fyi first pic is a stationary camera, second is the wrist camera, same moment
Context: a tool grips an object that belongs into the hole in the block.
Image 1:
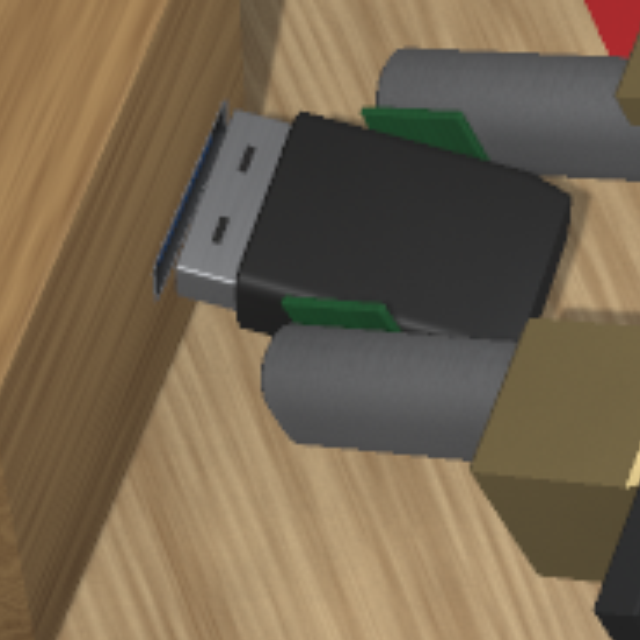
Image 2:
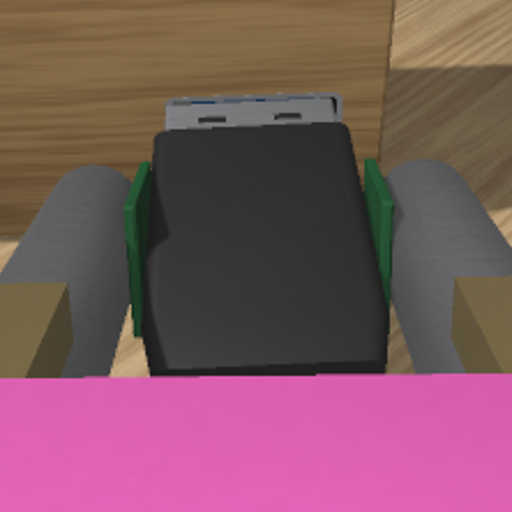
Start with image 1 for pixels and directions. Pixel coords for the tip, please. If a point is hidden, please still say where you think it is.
(205, 201)

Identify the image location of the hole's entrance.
(190, 200)

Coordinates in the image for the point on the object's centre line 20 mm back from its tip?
(350, 241)

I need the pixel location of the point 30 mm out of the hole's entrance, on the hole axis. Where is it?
(405, 266)

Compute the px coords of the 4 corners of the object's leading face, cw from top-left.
(234, 106), (236, 136), (176, 296), (173, 267)

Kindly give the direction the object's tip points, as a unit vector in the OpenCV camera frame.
[-0.95, -0.28, 0.13]

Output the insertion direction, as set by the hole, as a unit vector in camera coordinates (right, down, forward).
[-0.94, -0.31, 0.15]

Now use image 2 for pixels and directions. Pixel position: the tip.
(249, 118)

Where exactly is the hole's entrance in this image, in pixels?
(254, 118)

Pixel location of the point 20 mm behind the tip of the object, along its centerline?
(256, 215)

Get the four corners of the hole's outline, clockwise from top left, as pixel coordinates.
(170, 102), (336, 96), (335, 134), (175, 139)

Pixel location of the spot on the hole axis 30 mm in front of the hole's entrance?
(256, 270)

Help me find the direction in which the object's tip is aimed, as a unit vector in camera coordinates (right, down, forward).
[-0.03, -0.66, 0.75]

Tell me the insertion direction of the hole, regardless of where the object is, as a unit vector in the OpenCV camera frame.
[0.01, -0.66, 0.75]

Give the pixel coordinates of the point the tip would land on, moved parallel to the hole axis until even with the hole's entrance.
(249, 108)

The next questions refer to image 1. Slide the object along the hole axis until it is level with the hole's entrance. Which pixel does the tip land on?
(188, 196)

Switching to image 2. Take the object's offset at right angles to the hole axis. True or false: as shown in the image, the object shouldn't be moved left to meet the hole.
True

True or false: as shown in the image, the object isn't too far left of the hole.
False

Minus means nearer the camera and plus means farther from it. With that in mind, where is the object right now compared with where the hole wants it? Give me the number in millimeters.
-2 mm

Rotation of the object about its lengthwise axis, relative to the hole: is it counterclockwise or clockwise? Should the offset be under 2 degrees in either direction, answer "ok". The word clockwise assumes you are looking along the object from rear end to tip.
ok

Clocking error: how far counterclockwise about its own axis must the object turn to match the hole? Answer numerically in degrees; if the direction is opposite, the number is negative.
1
